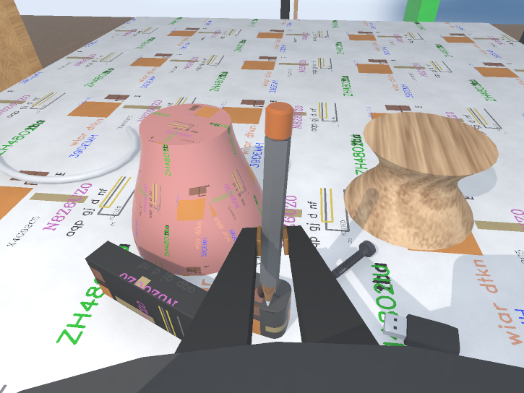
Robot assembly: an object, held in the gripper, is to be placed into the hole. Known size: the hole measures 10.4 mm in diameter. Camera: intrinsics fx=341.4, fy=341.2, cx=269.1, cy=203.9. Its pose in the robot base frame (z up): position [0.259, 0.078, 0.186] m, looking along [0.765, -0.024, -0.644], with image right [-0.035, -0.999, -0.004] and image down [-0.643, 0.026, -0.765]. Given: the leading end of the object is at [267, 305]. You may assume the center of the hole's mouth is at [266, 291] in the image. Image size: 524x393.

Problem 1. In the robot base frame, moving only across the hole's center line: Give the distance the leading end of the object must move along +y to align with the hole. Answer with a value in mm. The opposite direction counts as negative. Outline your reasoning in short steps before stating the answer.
Move right ≈ -0.7 mm, along [-0.02, -1.00, 0.00]
Move farther from the camera ≈ 9.8 mm, along [1.00, -0.02, 0.00]
y: -0.7 × -1.0 + 9.8 × -0.02 = 0.5 mm
Answer: +0.5
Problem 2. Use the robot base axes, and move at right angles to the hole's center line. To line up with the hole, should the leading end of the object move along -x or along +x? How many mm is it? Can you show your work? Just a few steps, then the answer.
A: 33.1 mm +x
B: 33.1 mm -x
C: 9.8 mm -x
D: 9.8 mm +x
Move right ≈ -0.7 mm, along [-0.02, -1.00, 0.00]
Move farther from the camera ≈ 9.8 mm, along [1.00, -0.02, 0.00]
x: -0.7 × -0.02 + 9.8 × 1.0 = 9.8 mm
Answer: D
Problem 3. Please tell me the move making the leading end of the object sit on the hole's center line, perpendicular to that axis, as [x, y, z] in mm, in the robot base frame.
[9.9, 0.6, 0.0]
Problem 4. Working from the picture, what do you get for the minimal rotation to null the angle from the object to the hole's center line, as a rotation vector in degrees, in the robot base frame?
[-3, -2, 0]
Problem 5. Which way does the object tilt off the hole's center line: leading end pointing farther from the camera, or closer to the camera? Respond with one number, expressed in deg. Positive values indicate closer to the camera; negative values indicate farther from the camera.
+3
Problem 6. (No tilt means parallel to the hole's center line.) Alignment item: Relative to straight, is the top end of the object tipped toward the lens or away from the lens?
The top end is tipped 3° away from the lens.
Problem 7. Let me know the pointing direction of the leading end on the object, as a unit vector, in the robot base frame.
[-0.04, 0.05, -1.00]
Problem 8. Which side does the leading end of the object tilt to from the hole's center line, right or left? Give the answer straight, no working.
left
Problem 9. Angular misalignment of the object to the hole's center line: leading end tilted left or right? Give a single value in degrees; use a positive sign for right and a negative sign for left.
-3
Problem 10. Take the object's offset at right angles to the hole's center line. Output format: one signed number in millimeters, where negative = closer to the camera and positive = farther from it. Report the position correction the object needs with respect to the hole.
9.8
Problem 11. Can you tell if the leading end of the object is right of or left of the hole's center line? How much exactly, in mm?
0.7 mm right
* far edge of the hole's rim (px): [266, 283]
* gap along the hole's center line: 1.4 mm
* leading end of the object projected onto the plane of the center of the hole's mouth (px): [267, 306]
